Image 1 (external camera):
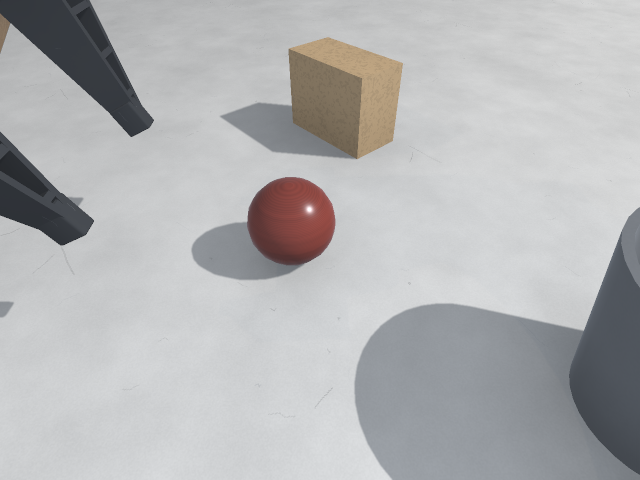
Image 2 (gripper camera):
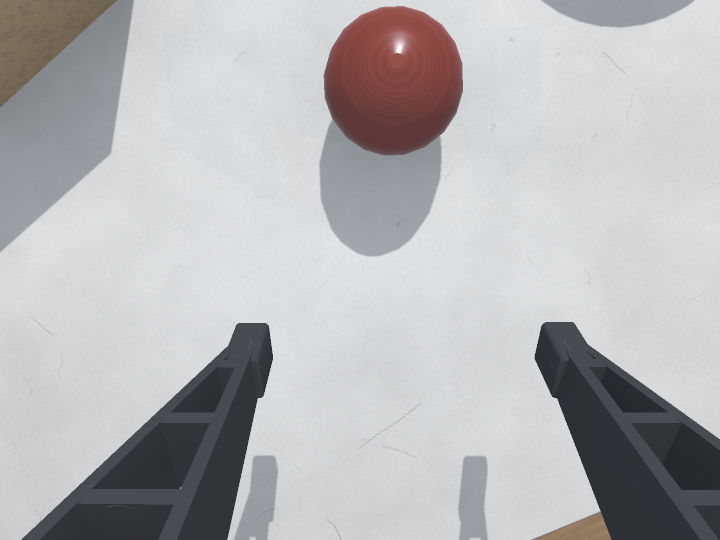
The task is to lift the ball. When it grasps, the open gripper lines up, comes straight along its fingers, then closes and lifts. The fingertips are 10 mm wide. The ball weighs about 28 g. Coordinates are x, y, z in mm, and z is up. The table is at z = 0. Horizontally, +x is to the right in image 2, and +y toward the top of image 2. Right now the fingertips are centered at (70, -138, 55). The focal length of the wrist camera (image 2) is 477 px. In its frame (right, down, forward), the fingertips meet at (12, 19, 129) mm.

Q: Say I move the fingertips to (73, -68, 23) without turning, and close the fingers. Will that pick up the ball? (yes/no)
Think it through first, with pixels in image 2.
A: Open fingertips: (296, 107) and (518, 105)
Their height above the table: 23 mm
Way in: clear.
The fingers overlap it by 18 mm from their tips.
Width at the pads: 43 mm
Once gripped, the pads press on it about 15° from head-on.
Weight: about 28 g
Center of mass: (392, 84)
The pads can hold that.
Answer: yes

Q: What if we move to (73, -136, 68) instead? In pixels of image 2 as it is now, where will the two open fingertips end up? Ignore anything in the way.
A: (274, 348) and (570, 348)

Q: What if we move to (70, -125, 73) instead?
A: (255, 304) and (566, 303)

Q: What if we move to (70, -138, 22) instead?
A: (290, 318) and (502, 317)

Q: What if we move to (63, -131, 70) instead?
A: (230, 329) and (531, 328)

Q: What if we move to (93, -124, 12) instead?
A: (358, 275) and (560, 275)

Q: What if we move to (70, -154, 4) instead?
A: (298, 351) and (487, 350)

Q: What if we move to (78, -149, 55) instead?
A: (301, 382) and (565, 382)

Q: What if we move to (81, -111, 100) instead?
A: (283, 255) and (704, 253)
